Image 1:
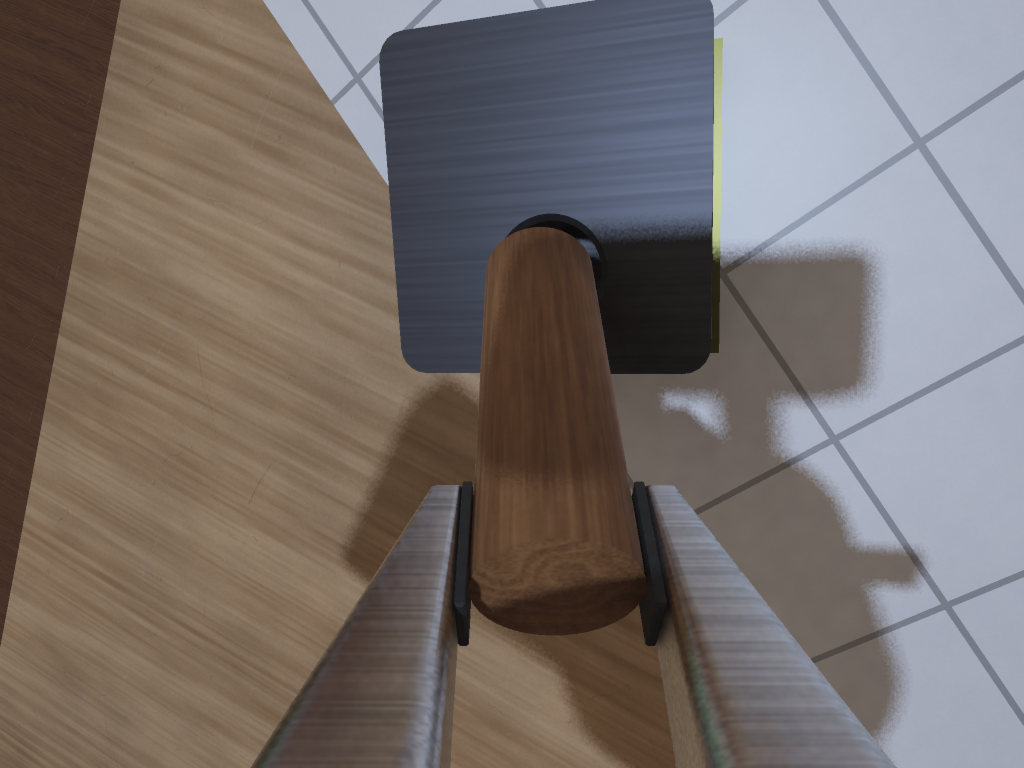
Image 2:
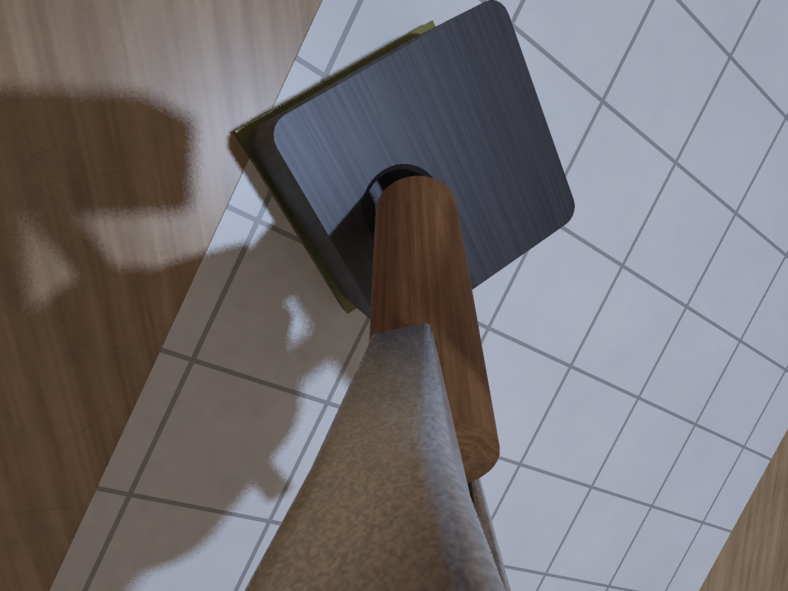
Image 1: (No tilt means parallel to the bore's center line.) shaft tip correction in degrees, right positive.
14

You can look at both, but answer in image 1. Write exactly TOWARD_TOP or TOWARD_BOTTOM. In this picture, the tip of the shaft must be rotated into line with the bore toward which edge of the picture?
TOWARD_BOTTOM

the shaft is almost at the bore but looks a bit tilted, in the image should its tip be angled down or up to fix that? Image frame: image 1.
its tip should be angled down.

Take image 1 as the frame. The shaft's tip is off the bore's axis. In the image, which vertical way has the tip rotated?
Up
